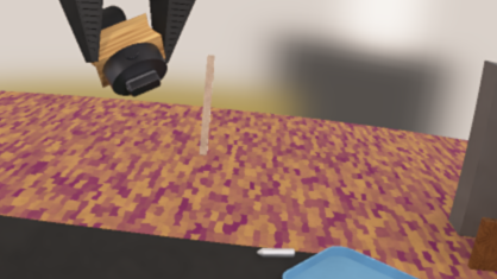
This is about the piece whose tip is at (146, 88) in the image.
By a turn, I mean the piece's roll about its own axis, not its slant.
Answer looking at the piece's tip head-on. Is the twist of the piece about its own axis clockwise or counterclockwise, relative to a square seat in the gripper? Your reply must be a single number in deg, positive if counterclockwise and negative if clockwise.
30
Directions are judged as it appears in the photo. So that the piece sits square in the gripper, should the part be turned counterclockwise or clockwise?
Clockwise
